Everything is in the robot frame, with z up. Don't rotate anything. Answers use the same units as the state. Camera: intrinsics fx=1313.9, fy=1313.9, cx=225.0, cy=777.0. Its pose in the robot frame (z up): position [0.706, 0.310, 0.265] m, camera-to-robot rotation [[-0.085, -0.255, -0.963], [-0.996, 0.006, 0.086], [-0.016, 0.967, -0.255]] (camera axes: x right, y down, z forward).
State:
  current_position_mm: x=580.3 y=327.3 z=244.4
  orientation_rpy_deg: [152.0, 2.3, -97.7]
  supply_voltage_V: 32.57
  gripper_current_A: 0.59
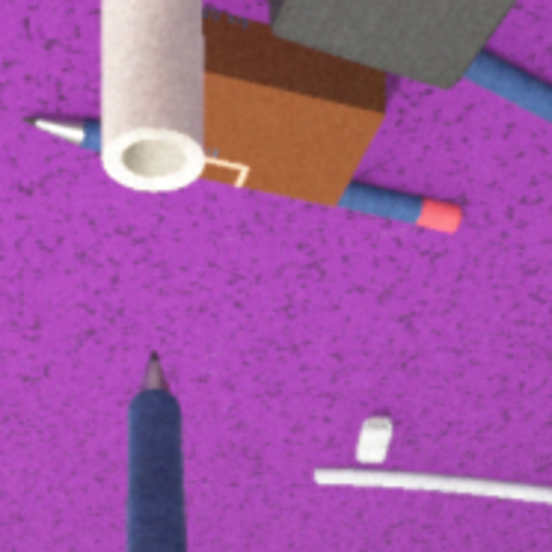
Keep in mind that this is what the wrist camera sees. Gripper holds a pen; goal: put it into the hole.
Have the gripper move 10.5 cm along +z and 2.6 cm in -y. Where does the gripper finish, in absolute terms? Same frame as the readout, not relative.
x=580.3 y=301.3 z=349.4
